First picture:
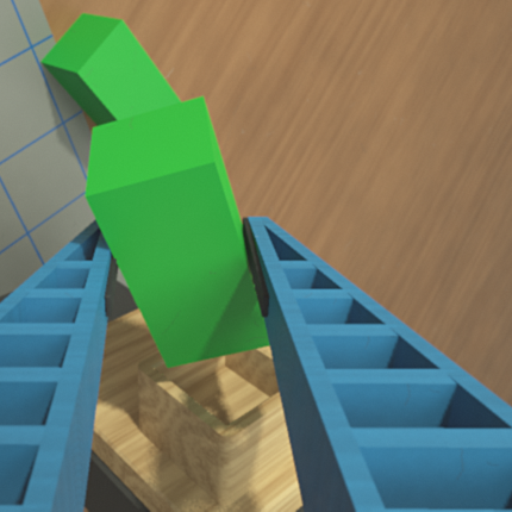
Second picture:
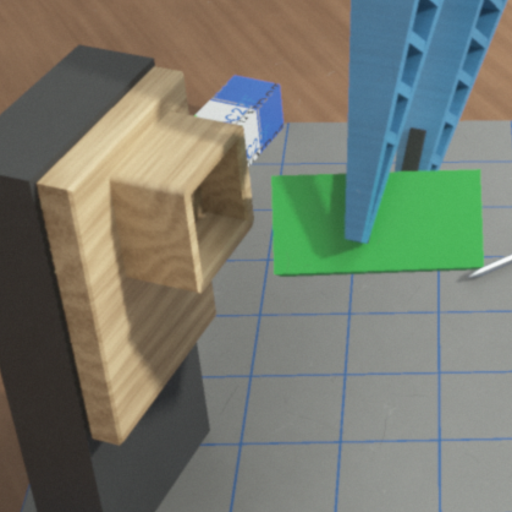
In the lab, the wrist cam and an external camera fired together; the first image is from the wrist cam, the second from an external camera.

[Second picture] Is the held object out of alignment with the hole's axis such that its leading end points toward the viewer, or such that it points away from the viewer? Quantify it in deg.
17 degrees toward

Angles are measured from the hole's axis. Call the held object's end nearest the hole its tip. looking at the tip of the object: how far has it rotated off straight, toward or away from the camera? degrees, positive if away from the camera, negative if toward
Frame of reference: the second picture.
-17°

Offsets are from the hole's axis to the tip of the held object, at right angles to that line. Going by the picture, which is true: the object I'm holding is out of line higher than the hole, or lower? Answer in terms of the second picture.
lower

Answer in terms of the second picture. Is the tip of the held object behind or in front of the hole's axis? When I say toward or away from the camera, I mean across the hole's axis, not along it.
behind

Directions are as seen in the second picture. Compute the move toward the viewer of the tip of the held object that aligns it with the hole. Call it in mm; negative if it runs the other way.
3.3

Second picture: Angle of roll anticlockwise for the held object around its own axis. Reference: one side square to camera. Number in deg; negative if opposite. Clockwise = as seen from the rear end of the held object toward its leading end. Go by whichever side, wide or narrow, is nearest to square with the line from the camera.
-4

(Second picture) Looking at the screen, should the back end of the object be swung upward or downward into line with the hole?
downward

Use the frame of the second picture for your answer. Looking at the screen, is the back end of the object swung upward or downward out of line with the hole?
upward
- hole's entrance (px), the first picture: (226, 370)
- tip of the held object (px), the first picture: (213, 316)
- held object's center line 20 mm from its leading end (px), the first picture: (190, 255)
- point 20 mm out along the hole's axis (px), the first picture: (229, 298)
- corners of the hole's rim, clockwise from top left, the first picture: (154, 366), (226, 327), (300, 374), (227, 422)
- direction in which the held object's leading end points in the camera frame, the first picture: [0.30, 0.76, 0.57]
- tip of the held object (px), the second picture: (276, 227)
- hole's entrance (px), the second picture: (221, 208)
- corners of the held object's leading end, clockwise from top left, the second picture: (271, 175), (279, 184), (282, 277), (274, 274)
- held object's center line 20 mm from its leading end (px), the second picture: (358, 225)
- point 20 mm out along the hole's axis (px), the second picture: (296, 224)
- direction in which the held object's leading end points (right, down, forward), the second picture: [-1.00, 0.03, -0.07]
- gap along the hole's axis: 13.9 mm
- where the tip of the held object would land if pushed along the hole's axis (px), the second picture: (225, 217)
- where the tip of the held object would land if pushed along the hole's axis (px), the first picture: (212, 365)
